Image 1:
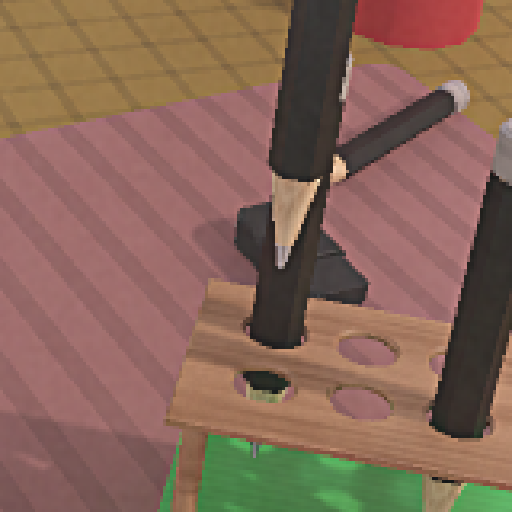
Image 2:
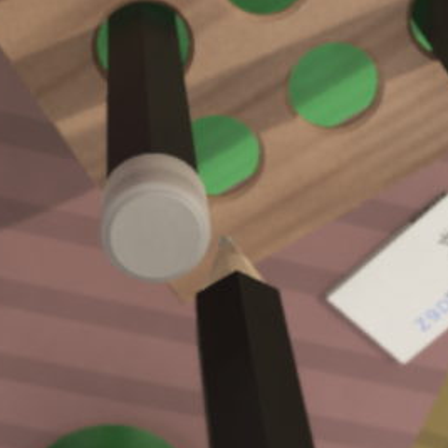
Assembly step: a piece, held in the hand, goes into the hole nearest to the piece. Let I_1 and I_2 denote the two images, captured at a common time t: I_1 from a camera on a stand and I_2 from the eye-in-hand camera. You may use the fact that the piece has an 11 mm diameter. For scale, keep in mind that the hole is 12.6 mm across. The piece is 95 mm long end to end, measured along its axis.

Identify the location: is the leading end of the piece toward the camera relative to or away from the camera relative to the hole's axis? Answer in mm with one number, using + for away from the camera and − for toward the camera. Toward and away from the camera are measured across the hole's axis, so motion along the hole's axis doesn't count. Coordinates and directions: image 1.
-0.2
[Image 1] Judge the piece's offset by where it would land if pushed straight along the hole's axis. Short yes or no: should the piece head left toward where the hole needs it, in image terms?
No
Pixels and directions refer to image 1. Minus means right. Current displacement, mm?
0.8 mm
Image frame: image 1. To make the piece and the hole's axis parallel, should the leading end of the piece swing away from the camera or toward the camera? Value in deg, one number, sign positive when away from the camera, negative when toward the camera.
0.1
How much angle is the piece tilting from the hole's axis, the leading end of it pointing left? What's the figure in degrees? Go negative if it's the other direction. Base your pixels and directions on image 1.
-0.1
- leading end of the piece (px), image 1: (280, 266)
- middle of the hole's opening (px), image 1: (264, 381)
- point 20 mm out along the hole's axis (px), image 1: (279, 294)
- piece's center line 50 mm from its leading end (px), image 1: (323, 14)
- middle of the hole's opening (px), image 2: (216, 158)
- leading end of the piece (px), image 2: (225, 239)
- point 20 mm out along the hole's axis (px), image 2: (225, 214)
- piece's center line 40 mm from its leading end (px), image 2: (252, 401)
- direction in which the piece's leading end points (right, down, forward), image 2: [-0.03, -0.49, 0.87]
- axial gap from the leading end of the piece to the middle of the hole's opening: 26.2 mm
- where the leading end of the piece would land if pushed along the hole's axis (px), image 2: (212, 162)
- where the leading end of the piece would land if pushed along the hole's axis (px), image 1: (260, 381)
